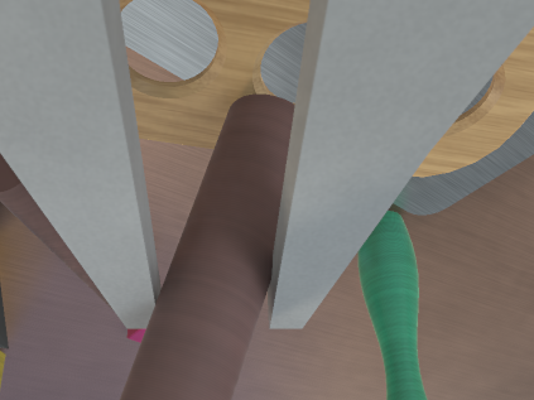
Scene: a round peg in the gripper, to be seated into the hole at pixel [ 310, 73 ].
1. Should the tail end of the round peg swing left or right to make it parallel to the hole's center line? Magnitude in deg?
right, 20°
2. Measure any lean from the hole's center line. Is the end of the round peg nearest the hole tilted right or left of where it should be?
right
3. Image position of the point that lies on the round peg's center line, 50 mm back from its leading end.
(199, 334)
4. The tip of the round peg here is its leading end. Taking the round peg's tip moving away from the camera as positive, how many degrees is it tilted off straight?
-7°
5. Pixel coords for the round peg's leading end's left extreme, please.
(228, 121)
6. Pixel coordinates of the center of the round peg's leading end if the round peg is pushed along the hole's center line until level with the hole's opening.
(270, 110)
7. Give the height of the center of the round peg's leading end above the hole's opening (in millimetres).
5.3 mm
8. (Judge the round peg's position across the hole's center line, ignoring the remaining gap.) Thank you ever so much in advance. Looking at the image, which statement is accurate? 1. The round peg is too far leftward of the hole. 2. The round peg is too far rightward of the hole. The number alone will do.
1
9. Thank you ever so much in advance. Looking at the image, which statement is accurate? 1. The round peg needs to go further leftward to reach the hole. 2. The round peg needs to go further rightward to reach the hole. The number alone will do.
2
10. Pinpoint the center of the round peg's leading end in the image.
(271, 128)
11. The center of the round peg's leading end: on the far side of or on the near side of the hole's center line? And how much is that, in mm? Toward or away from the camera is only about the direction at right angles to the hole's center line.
far side, 8.3 mm
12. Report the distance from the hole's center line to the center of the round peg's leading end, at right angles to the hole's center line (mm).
12.3 mm
